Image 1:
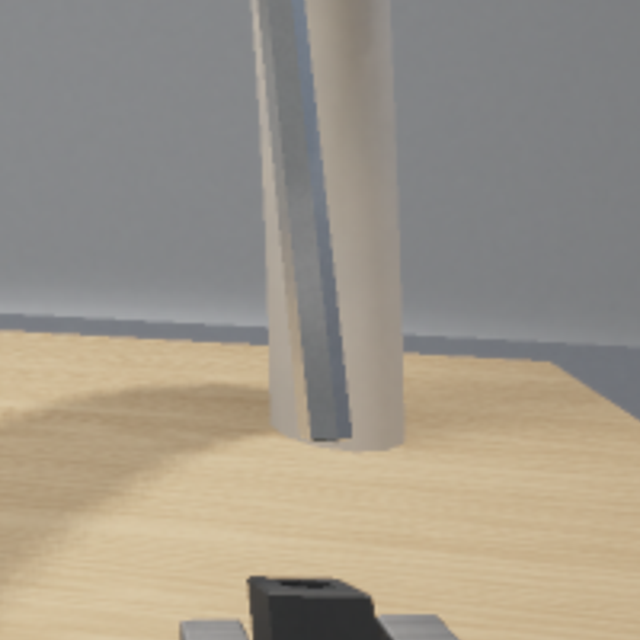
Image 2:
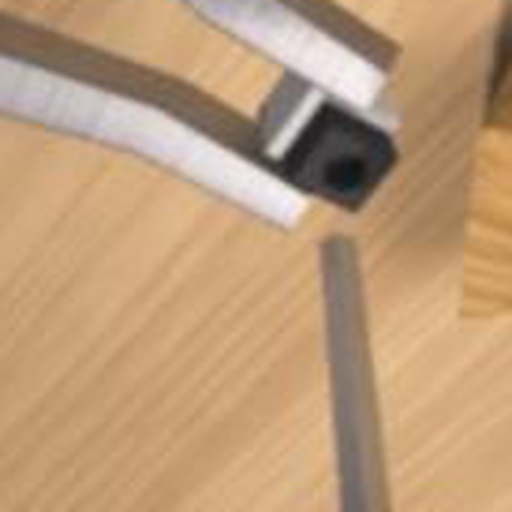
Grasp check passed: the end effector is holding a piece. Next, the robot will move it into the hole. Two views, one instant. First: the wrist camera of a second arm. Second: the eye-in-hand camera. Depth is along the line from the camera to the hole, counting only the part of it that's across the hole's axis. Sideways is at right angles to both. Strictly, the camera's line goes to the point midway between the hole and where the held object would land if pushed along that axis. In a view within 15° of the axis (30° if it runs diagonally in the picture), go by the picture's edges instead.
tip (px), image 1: (325, 438)
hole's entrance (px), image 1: (305, 584)
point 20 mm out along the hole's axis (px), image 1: (283, 394)
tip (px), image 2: (338, 248)
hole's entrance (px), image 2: (344, 172)
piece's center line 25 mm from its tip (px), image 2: (350, 353)
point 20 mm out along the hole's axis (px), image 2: (371, 252)
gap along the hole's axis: 15.1 mm
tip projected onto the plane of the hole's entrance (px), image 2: (320, 189)
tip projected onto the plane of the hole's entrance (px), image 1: (345, 586)
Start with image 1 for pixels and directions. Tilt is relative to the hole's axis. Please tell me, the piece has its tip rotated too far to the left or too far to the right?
Too far to the left.
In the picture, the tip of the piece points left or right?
left
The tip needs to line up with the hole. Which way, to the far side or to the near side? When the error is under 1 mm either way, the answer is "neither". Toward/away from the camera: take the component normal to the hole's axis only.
neither
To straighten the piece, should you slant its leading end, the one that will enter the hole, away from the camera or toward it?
toward
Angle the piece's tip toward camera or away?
toward
